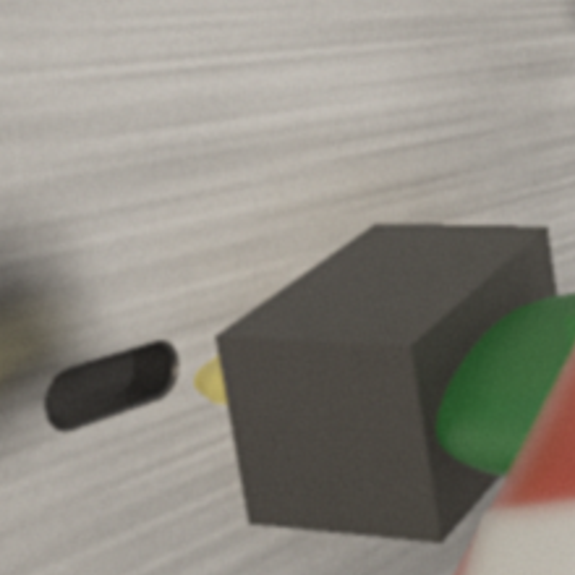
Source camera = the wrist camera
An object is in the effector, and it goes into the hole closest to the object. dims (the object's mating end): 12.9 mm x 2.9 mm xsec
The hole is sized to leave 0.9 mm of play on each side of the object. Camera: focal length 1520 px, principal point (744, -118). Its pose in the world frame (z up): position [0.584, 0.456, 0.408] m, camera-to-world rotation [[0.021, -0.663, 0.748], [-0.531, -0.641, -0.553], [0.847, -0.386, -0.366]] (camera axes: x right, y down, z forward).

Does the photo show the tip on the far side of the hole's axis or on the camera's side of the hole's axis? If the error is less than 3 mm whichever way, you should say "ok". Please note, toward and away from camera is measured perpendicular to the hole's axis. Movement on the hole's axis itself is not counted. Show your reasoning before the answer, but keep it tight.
Tip at (231, 358), hole at (115, 384)
Gap along the axis ≈ 12.2 mm
Pushed straight in, it lands at (129, 357)
Its miss has a component of 10.4 px away from the camera
Scale that way ≈ 8.46 px/mm
Offset = 10.4 / 8.46 = 1.2 mm
So: ok
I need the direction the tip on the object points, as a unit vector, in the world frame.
[0.20, 0.27, -0.94]
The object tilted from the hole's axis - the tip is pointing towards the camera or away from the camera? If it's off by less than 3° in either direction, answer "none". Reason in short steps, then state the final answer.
If it were straight, the object would be seen about 47° from end-on
It's seen about 52° from end-on
Its tail end leans 52 - 47 = 5° away from the camera, so its tip points towards the camera
So: Towards
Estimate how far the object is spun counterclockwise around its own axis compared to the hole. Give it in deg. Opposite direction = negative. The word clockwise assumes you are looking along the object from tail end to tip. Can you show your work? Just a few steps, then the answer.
Across its tip, its midline runs from (229, 345) to (233, 370)
Matched to the hole, that would run from (231, 344) to (232, 371)
So it's rolled about 13° counterclockwise
So: 13
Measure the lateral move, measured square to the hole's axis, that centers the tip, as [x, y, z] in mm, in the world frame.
[-2.6, 0.1, -0.5]
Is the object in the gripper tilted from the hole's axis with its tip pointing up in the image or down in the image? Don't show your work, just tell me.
Up
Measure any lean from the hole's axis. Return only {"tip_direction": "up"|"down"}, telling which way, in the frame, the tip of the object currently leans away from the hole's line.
{"tip_direction": "up"}
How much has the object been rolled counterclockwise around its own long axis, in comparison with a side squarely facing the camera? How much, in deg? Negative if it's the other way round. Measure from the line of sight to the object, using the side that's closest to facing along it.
29
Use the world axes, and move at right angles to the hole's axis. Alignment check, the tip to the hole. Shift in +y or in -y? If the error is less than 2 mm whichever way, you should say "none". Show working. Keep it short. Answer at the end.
Move down in the image ≈ 2.4 mm, along [-0.86, -0.43, -0.26]
Move away from the camera ≈ -1.2 mm, along [0.46, -0.88, -0.07]
y: 2.4 × -0.43 + -1.2 × -0.88 = 0.0 mm
So: none
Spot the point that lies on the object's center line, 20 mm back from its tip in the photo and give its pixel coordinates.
(426, 368)
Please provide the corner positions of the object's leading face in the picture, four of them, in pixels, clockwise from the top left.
(192, 372), (264, 320), (268, 344), (196, 397)
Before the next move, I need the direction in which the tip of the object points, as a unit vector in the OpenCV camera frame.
[-0.94, 0.06, 0.34]
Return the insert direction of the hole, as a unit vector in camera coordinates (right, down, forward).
[-0.91, 0.12, 0.40]
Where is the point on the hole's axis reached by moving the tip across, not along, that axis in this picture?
(218, 385)
